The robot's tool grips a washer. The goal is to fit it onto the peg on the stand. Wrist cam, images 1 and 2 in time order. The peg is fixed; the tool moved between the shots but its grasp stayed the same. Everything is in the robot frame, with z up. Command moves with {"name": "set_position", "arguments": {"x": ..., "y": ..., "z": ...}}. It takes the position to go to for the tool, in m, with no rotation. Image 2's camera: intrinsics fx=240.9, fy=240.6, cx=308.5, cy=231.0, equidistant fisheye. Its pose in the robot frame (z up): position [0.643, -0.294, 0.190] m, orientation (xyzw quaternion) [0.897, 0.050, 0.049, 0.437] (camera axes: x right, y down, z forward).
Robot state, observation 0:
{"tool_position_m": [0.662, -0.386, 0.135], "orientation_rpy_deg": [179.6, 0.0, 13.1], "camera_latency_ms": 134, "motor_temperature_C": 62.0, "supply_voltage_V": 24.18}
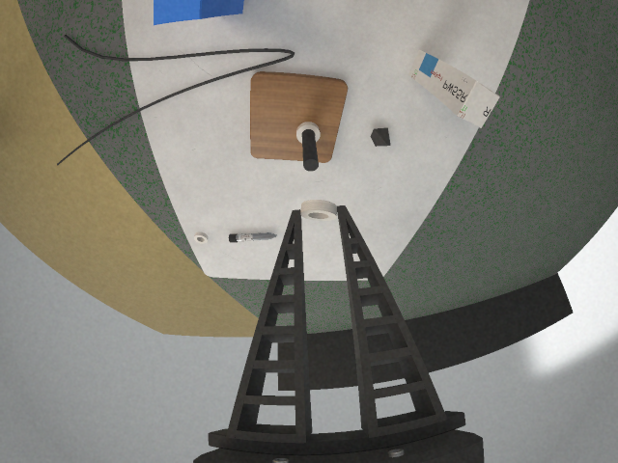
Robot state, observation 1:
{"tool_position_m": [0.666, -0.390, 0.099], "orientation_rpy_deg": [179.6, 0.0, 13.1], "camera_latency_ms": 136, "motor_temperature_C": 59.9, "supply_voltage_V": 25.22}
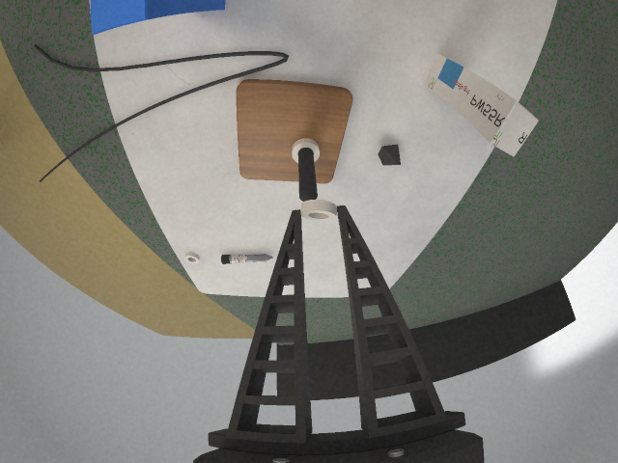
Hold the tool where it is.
{"name": "set_position", "arguments": {"x": 0.666, "y": -0.390, "z": 0.099}}

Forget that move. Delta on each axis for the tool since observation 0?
[0.004, -0.004, -0.036]

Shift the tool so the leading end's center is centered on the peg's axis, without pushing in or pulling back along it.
{"name": "set_position", "arguments": {"x": 0.661, "y": -0.392, "z": 0.099}}
